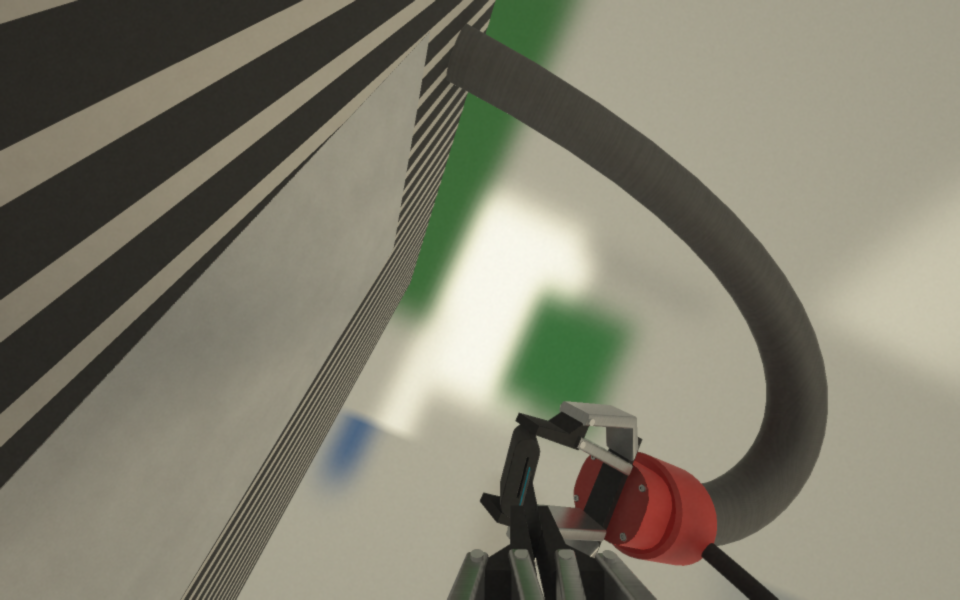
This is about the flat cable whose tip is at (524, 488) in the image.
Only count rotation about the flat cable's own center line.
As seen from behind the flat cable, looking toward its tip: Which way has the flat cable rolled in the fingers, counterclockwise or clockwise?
clockwise

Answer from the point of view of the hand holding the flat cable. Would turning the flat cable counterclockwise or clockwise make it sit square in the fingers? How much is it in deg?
counterclockwise, 14°

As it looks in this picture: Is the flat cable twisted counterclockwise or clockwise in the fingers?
clockwise

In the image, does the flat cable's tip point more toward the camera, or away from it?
away
